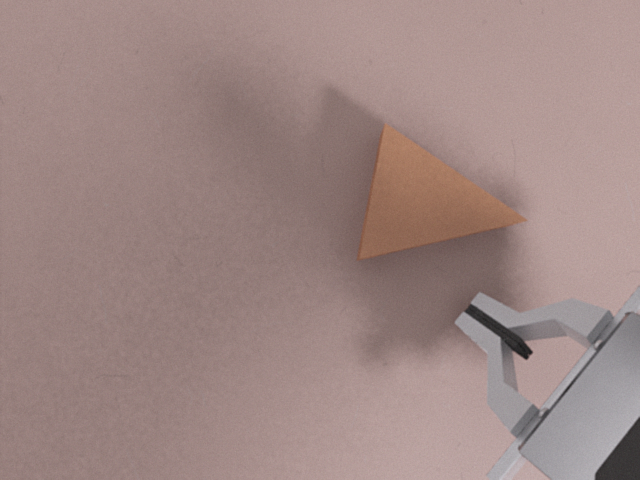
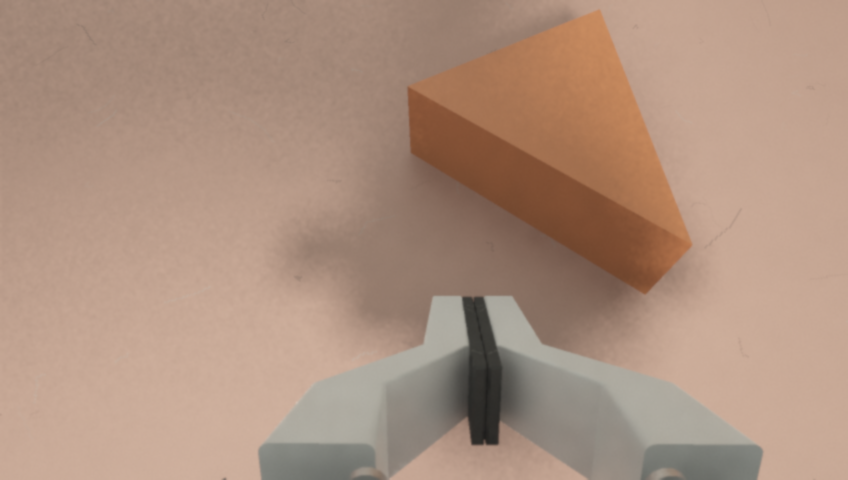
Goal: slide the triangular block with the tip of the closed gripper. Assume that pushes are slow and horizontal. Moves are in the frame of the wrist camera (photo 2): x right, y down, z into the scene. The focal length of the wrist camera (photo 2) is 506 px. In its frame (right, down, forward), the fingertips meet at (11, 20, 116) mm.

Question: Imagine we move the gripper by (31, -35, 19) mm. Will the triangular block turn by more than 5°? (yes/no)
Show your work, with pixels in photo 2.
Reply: The push goes from (471, 328) to (580, 185).
In photo 2, it goes mostly up.
The center of mass is at (549, 137). Projected to the push's height, it's at (544, 151).
The push's line passes right of the center of mass.
Pushing up, right of the center of mass, turns it counterclockwise.
Answer: yes

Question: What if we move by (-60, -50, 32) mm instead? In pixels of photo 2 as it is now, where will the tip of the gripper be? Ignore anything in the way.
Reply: (257, 138)

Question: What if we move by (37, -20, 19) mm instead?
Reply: (602, 239)
